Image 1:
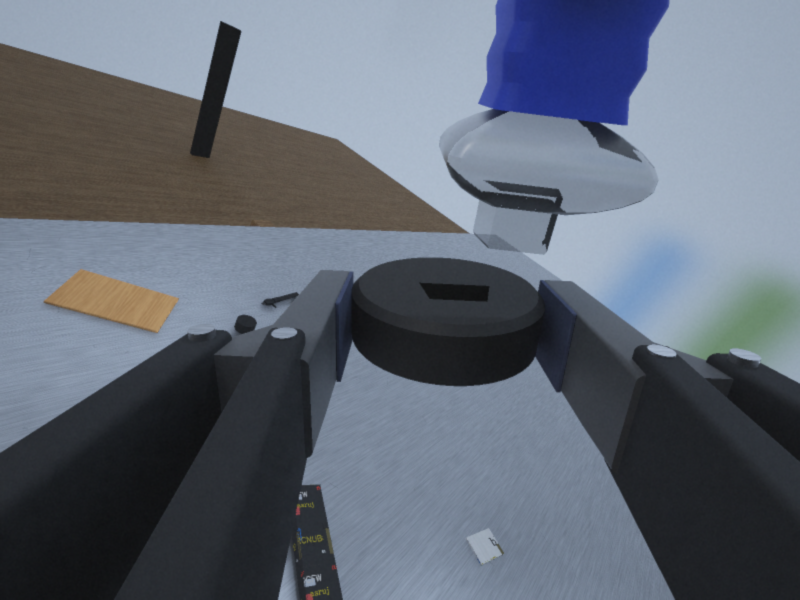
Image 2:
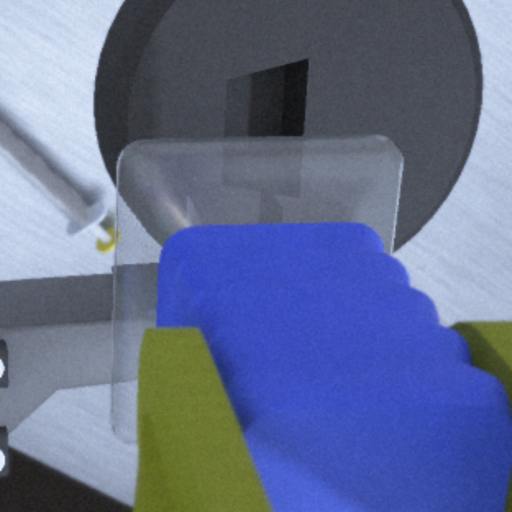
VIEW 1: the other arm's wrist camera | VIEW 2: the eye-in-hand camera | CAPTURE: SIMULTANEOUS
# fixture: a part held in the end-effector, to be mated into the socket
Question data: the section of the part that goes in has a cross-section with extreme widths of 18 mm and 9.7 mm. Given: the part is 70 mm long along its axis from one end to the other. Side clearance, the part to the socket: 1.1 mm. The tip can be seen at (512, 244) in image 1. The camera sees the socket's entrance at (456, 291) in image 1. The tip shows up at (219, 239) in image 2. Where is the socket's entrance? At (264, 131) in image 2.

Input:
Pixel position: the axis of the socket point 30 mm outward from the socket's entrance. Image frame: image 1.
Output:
(467, 181)
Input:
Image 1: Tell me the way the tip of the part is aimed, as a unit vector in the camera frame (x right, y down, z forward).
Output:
[-0.11, 0.87, 0.47]
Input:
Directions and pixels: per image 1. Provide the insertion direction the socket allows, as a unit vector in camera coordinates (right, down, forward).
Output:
[-0.04, 0.92, 0.40]
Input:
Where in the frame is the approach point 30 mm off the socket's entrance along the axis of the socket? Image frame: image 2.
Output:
(336, 182)
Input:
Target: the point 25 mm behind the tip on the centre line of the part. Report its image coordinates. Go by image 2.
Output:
(258, 315)
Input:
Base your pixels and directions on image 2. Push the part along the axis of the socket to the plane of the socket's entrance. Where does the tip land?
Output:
(188, 205)
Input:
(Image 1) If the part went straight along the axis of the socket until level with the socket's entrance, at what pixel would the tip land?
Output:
(501, 309)
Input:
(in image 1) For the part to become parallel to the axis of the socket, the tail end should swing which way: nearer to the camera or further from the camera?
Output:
further
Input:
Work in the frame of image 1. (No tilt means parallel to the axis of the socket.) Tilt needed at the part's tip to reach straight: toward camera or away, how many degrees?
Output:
Toward, 4°
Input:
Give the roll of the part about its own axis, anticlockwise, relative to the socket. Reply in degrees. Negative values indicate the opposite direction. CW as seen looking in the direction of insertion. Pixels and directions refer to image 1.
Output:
0
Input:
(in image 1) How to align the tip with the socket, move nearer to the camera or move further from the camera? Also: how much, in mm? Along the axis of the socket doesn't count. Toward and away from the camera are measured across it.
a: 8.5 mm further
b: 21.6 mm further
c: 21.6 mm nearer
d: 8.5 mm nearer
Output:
a
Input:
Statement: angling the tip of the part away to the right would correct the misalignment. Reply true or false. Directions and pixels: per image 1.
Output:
true
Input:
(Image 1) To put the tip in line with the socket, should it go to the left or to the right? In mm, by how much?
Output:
12.5 mm left
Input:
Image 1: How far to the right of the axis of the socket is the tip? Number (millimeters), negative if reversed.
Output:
12.5
